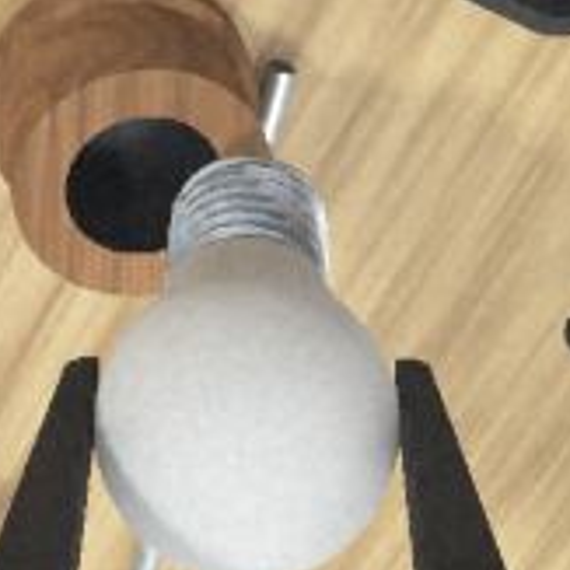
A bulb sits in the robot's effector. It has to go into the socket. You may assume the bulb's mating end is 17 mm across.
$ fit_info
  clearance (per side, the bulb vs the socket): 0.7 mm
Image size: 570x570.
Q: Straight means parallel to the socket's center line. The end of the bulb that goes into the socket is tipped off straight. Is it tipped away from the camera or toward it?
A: away

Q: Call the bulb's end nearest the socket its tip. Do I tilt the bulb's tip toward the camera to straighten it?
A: Yes.

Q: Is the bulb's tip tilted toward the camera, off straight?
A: No.

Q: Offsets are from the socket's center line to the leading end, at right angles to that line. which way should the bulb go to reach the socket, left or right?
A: left

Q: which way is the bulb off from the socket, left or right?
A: right

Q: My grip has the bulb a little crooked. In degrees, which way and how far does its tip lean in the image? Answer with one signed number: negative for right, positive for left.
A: -11°

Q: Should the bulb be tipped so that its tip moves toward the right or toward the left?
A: Its tip should move toward the left.
